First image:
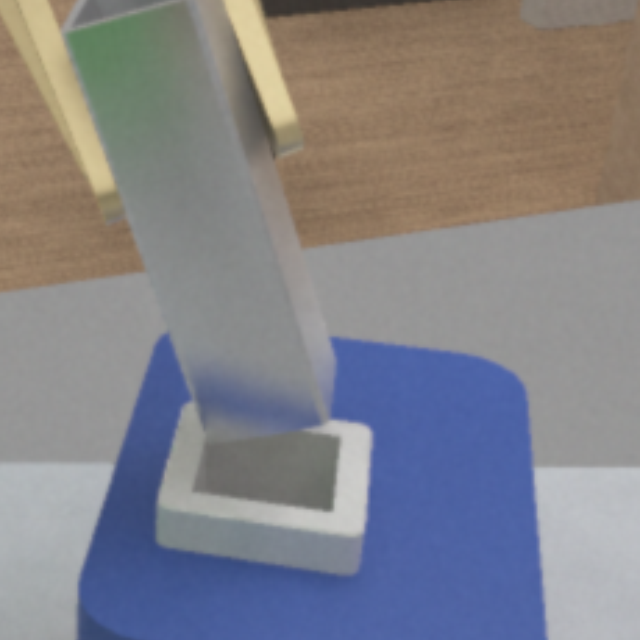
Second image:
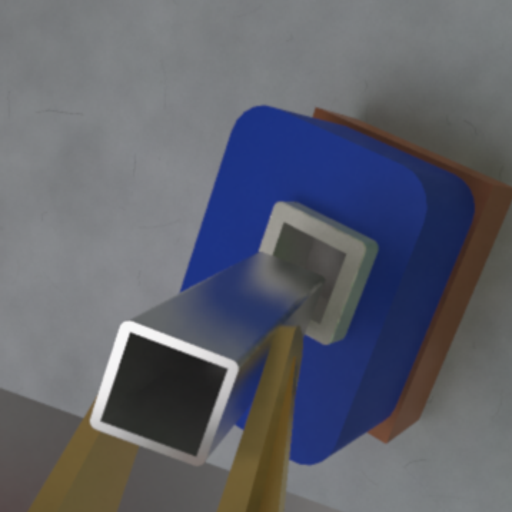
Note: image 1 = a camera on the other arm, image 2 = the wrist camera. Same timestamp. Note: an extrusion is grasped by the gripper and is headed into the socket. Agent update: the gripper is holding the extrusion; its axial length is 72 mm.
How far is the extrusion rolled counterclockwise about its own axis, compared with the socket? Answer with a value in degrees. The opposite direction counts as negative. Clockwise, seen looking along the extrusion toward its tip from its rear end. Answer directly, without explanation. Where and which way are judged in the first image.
+0.2
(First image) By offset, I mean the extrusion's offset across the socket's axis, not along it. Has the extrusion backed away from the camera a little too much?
Yes
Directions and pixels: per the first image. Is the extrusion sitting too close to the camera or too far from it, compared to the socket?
Too far
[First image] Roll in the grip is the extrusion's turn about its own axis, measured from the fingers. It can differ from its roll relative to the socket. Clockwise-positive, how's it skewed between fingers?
+21.1°
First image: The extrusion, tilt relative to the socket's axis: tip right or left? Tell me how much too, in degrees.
20.8° right
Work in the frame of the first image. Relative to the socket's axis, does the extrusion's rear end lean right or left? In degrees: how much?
20.8° left
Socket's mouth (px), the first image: [268, 463]
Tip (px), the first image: [272, 400]
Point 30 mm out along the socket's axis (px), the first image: [286, 301]
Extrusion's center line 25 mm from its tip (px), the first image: [229, 269]
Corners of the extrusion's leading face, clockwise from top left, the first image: [221, 378], [336, 356], [329, 424], [206, 445]
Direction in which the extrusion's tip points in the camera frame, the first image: [0.34, 0.84, 0.42]
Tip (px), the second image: [279, 296]
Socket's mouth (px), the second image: [301, 272]
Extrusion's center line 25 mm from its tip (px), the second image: [251, 320]
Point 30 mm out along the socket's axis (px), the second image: [231, 282]
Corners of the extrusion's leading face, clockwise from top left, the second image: [257, 249], [326, 277], [301, 342], [233, 316]
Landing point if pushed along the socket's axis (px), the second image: [296, 293]
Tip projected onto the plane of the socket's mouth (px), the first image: [268, 441]
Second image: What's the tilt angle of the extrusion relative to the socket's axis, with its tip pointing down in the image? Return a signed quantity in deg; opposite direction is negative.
-9.4
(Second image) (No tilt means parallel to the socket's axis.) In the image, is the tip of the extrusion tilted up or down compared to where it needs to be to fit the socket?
up
